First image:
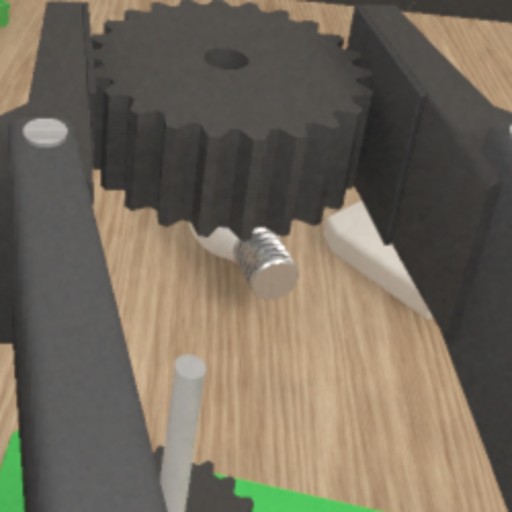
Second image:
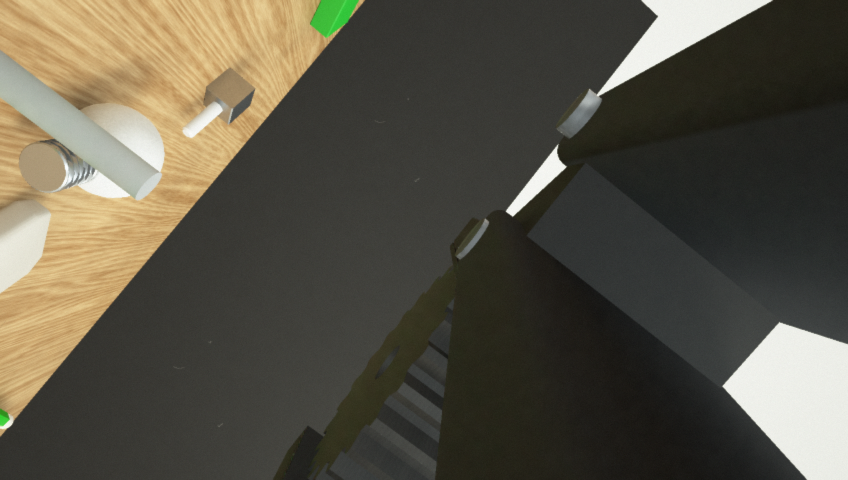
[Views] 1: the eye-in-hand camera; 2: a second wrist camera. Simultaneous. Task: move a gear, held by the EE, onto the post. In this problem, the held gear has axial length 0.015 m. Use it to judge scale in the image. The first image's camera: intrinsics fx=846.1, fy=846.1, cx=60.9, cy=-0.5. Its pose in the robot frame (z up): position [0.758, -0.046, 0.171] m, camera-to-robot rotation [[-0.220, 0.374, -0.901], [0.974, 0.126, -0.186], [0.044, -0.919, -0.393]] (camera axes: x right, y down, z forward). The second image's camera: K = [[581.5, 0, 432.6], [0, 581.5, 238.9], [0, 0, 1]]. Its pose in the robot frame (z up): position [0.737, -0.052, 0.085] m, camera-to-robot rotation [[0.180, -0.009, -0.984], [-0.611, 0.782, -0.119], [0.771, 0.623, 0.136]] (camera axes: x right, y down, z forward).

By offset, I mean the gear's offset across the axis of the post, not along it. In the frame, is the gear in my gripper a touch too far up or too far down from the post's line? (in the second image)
up

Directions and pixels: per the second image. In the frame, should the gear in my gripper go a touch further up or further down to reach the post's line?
down

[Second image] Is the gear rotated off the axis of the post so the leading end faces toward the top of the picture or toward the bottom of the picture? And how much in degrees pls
down, 1°

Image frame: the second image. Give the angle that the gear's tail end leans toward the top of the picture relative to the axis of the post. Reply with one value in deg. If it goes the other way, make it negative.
1

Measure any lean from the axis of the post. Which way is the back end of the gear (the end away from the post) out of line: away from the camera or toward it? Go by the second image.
Toward it

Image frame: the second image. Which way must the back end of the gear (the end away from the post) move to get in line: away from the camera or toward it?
Away from the camera

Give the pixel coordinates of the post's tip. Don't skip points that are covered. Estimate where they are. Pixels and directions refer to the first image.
(190, 366)

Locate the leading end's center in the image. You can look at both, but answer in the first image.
(215, 148)

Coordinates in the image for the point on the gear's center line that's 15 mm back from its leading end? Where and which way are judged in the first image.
(226, 59)

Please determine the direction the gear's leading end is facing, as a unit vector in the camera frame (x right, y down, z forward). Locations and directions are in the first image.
[-0.02, 0.90, 0.43]

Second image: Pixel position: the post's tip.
(148, 186)

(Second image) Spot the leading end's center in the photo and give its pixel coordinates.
(387, 362)

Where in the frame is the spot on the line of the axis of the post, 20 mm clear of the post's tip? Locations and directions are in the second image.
(262, 272)

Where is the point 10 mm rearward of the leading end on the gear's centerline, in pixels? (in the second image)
(439, 400)

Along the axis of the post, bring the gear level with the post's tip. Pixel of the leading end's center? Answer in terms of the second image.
(151, 182)

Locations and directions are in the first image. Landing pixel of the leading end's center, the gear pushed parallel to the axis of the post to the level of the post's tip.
(186, 367)

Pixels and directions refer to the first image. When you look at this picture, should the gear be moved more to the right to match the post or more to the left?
right

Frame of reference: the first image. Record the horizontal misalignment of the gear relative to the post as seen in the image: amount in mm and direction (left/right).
0.7 mm left
